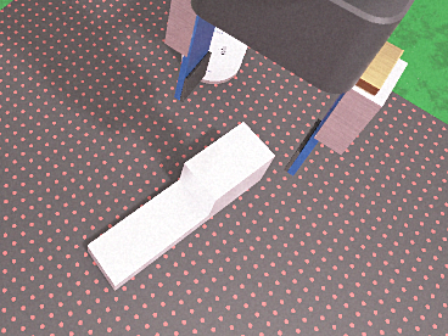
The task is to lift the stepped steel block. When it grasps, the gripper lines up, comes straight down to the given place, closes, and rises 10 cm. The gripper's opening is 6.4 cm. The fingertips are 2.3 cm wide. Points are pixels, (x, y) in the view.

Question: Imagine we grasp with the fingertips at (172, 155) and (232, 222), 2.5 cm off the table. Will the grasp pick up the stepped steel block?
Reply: Yes
